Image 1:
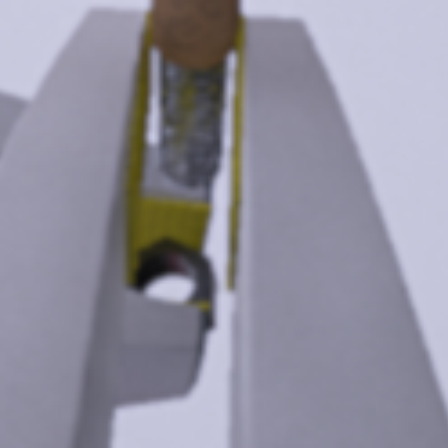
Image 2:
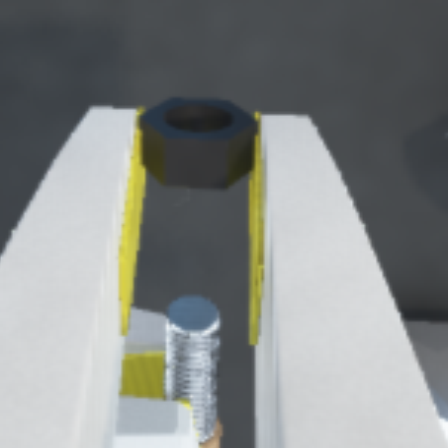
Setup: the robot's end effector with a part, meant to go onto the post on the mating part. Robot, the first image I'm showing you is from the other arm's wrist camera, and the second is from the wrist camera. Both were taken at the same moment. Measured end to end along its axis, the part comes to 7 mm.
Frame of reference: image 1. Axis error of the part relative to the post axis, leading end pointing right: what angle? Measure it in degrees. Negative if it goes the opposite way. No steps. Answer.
-11
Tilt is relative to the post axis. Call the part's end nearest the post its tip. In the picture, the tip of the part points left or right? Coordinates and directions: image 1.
left
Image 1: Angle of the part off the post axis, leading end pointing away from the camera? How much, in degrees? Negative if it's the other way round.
0
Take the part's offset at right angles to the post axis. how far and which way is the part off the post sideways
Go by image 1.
3.1 mm left
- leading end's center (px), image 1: [162, 281]
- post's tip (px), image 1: [189, 163]
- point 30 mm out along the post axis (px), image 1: [185, 288]
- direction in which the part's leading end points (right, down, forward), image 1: [-0.21, -0.68, -0.70]
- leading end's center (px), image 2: [196, 167]
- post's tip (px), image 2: [193, 313]
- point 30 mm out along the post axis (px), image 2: [197, 143]
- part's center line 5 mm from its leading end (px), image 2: [197, 131]
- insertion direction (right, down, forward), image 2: [0.02, 0.86, 0.51]
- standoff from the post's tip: 28.5 mm
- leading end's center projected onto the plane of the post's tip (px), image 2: [192, 329]
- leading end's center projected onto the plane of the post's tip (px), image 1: [163, 161]
